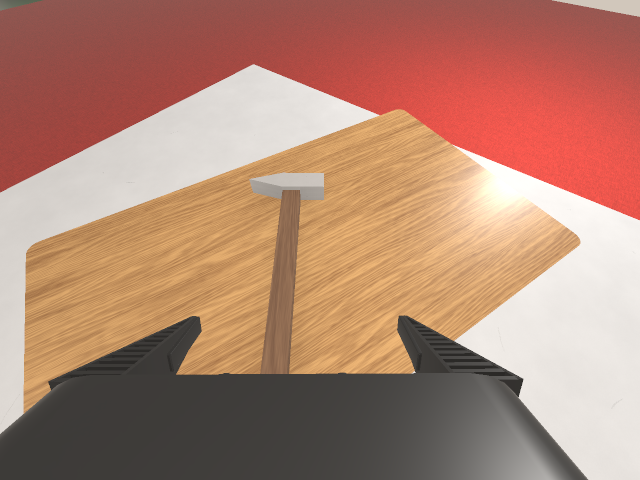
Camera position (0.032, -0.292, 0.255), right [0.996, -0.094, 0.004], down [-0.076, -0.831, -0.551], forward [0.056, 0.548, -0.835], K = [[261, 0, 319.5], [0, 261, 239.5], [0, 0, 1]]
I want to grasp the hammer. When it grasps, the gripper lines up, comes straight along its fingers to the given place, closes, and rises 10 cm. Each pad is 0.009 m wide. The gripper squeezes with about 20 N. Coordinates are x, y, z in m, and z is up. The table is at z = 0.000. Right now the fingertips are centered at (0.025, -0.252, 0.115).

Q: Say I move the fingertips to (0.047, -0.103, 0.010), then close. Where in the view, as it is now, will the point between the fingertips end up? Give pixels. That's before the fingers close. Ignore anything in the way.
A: (316, 219)

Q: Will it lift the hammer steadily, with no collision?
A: No.

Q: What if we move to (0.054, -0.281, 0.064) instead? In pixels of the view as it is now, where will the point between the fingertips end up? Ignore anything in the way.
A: (351, 388)

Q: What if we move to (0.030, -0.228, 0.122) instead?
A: (305, 275)

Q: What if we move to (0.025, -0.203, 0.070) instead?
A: (299, 276)

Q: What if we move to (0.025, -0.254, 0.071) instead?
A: (303, 345)

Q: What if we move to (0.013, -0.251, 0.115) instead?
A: (275, 324)

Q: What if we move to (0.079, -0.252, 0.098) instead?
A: (391, 322)
